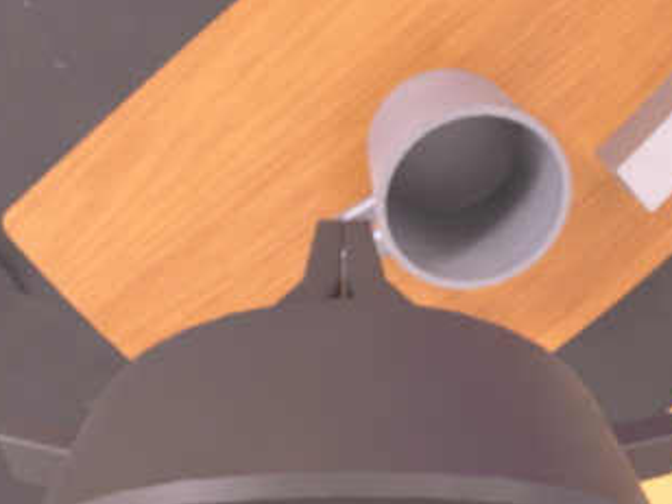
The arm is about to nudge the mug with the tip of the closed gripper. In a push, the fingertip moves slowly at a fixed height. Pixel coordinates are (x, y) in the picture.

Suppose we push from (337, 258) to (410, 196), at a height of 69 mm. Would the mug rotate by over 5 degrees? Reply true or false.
true
